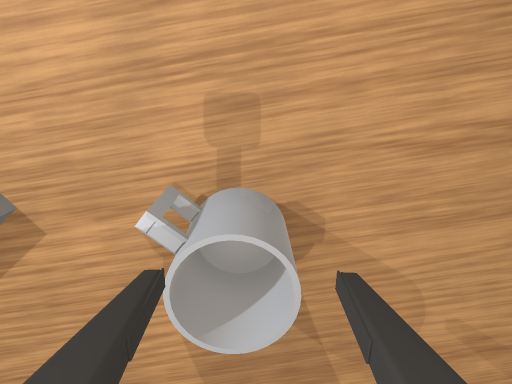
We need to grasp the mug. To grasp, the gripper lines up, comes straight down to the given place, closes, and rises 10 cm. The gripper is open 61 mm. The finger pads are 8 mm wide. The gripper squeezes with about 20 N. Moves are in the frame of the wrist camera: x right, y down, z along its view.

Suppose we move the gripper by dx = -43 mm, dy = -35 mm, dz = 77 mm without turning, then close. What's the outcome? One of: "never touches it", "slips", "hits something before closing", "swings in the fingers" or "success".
never touches it
